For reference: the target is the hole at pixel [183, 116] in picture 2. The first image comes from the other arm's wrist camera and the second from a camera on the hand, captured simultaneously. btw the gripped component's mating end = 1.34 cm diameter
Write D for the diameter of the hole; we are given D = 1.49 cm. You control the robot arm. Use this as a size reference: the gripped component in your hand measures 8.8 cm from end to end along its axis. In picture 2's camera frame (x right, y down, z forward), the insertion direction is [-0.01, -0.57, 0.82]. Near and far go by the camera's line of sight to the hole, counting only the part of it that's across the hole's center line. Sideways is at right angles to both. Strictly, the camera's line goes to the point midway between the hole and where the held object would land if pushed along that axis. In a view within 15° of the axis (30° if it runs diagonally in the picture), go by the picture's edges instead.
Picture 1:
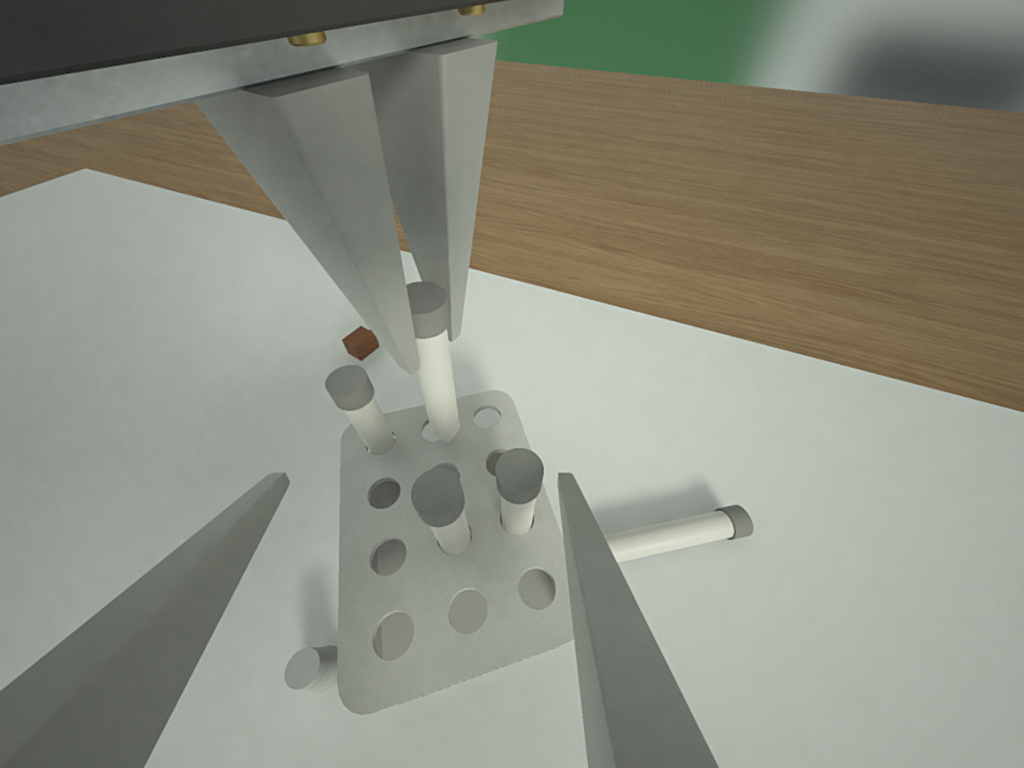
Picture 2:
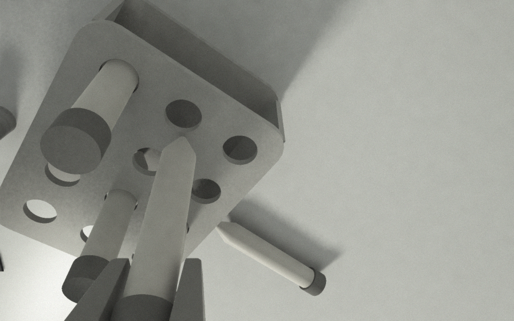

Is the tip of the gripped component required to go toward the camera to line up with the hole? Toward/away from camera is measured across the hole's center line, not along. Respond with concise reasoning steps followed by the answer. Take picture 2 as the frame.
Picture 2: tip at [182, 139], hole at [183, 116]
Picture 1: tip at [447, 439], hole at [435, 428]
Let g be the gap along the axis, d the offset away from picture 2's camera, and s the offset to the right in picture 2
s ≈ 2.2 mm
In picture 2 it looks 9.2 mm out along the axis: 0.51 g + 0.86 d - 0.01 s = 9.2
In picture 1 it looks -6.9 mm out along the axis: 0.55 g - 0.82 d + 0.18 s = -6.9
Solving: g = 1.4 mm, d = 9.9 mm
=> yes
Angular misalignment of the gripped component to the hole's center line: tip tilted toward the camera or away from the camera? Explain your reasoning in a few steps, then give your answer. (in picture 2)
If it were straight, the gripped component would be seen about 33° from end-on
It's seen about 35° from end-on
Its tail end leans 35 - 33 = 2° away from the camera, so its tip points toward the camera
=> toward
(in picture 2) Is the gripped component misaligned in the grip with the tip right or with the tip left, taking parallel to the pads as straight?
left
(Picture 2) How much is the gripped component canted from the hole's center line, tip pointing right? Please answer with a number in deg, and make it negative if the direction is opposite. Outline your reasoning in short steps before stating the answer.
Tip at [182, 139]
50 mm back along its center line: [163, 230]
If it were straight, that would be at [159, 226]
The difference has a component of 4.4 px right
At about 3.3 px/mm, that's 4.4 / 3.3 = 1.3 mm
Its tail end leans asin(1.3 / 50) = 1° that way, so its tip points left
=> -1
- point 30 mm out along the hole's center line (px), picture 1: [424, 393]
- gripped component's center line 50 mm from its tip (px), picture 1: [435, 376]
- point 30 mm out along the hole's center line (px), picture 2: [170, 159]
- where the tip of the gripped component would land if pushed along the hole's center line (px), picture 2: [182, 137]
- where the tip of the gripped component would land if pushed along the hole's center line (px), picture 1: [448, 440]
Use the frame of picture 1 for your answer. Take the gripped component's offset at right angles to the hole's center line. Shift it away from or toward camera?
Away
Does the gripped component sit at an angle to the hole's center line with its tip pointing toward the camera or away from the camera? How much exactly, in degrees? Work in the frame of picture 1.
away, 1°
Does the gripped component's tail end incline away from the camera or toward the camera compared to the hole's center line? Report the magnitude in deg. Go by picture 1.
toward, 1°
